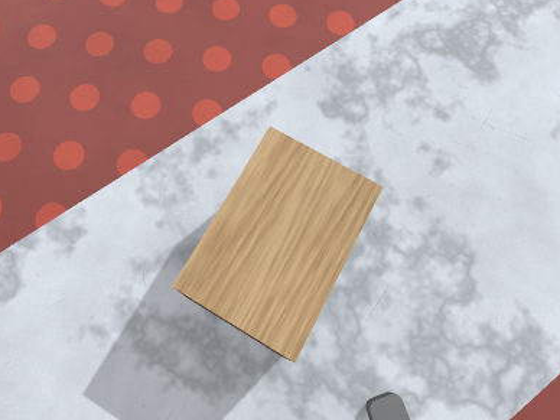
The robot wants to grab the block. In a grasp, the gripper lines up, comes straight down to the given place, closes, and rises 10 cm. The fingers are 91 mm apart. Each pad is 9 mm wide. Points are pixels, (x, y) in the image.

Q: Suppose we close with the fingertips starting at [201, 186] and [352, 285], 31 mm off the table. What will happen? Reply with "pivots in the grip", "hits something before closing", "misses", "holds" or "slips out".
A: holds
